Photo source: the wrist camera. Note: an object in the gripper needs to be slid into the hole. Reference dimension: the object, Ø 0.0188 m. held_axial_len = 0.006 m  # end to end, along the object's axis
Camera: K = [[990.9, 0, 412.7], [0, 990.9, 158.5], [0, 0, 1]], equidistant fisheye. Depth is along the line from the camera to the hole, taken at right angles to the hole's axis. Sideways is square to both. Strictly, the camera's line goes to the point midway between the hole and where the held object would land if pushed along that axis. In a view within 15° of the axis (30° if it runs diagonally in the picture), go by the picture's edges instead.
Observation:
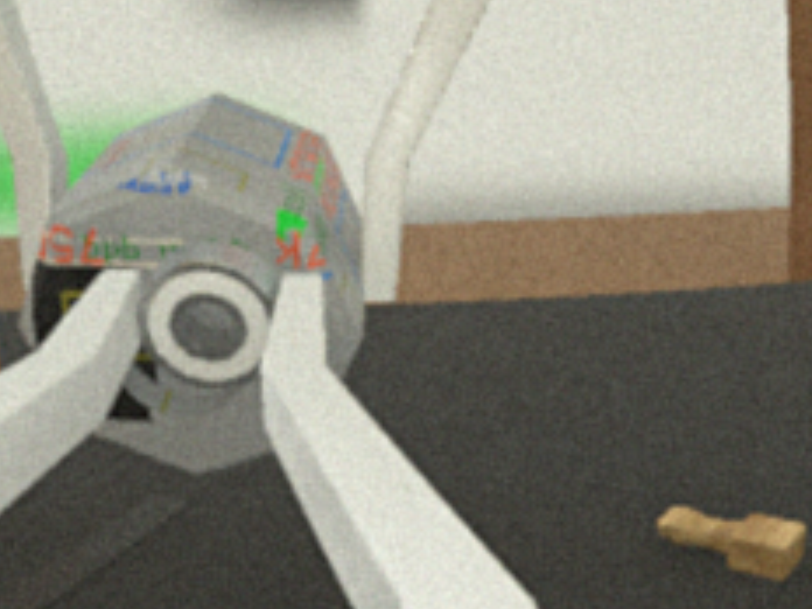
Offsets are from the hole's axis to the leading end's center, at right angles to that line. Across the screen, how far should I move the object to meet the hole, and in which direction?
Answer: 2.3 mm to the left
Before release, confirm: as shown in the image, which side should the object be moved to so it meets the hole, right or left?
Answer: Left
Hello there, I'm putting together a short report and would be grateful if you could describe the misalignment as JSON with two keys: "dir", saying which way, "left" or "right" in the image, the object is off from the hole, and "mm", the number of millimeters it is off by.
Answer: {"dir": "right", "mm": 2.3}
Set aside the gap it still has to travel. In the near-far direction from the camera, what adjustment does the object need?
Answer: Move it farther from the camera.
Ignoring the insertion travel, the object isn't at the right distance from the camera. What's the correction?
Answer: Move it farther from the camera.
